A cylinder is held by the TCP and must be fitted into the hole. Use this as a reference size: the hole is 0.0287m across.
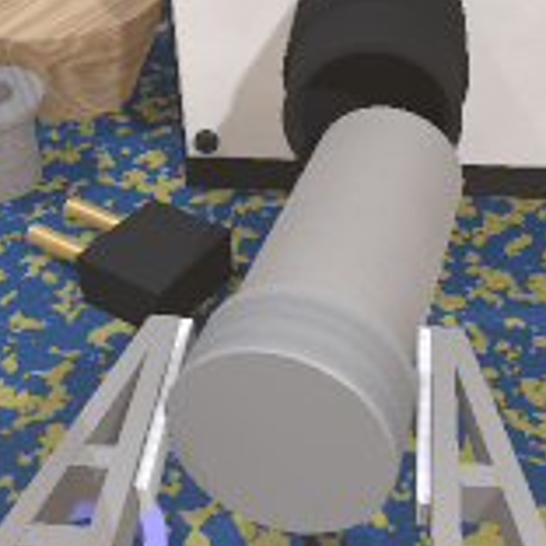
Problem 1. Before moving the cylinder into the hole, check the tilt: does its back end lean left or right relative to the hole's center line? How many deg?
left, 10.3°

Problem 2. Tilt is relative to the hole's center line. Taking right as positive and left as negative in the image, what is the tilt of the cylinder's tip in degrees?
10.3°

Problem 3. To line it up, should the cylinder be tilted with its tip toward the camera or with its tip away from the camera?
Tilt it 3.2° with its tip toward the camera.
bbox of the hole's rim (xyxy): [299, 57, 445, 181]

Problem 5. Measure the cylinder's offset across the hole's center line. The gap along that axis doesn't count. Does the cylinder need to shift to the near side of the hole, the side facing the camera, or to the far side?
near
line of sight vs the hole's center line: 32.0°
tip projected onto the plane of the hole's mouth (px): x=391, y=142
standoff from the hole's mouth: 9.2 mm
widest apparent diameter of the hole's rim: 147 px
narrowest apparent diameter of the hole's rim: 124 px
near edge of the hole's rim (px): x=375, y=57
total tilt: 10.8°
